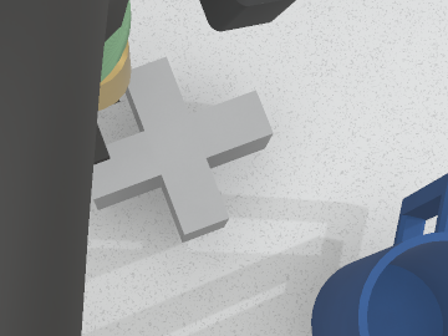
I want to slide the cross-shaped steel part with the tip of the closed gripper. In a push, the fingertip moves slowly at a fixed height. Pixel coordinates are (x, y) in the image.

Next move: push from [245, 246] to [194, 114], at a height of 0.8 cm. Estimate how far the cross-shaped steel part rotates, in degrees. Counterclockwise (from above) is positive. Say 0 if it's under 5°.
21
